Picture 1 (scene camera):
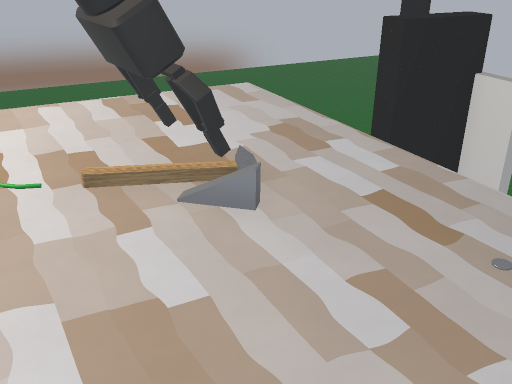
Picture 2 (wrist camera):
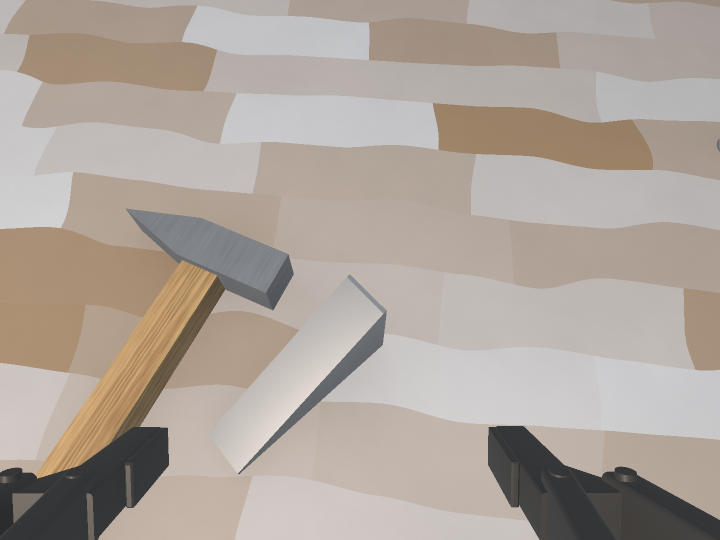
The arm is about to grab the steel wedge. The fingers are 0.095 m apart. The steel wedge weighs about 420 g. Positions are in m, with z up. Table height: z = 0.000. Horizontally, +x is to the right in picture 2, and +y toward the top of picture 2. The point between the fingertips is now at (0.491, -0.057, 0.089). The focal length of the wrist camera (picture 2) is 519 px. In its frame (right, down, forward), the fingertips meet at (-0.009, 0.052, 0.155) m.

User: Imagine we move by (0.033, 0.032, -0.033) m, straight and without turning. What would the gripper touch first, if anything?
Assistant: Nothing

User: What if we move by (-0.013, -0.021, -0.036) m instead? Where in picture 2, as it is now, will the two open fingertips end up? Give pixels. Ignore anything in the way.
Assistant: (156, 523) and (433, 522)

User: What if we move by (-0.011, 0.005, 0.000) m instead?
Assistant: (135, 427) and (449, 427)
